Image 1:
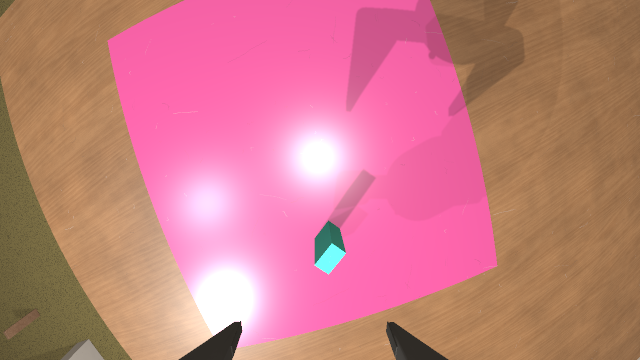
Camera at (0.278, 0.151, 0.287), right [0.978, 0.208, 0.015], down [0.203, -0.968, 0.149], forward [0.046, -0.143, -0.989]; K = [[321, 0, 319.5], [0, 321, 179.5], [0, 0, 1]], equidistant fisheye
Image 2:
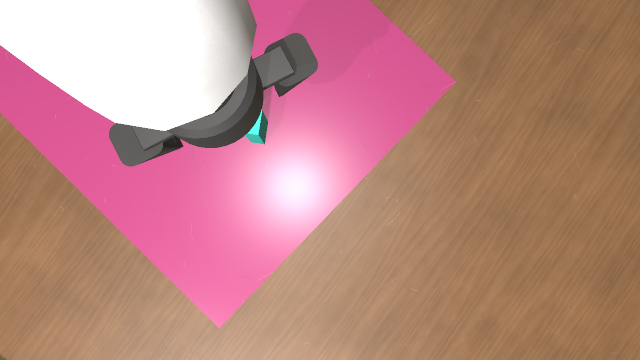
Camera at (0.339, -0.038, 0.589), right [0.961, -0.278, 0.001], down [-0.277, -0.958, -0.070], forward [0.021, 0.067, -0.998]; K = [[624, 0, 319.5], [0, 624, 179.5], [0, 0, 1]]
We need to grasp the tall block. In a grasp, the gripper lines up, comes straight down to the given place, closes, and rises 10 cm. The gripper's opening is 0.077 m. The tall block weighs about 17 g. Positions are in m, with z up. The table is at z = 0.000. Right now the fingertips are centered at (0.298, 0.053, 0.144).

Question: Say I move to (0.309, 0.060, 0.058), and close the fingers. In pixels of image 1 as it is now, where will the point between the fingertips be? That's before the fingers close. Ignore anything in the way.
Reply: (329, 259)

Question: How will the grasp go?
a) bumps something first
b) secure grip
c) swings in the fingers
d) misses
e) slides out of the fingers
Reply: b

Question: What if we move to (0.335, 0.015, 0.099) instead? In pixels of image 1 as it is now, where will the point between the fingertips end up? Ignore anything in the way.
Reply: (354, 342)

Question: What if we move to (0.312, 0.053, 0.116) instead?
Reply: (336, 305)

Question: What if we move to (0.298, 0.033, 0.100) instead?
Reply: (308, 315)
